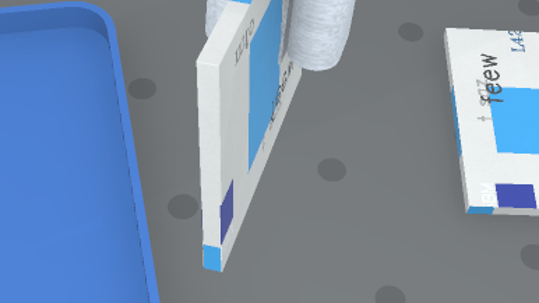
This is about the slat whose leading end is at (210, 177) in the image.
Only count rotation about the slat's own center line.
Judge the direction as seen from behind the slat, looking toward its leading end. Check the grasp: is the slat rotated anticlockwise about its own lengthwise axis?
no
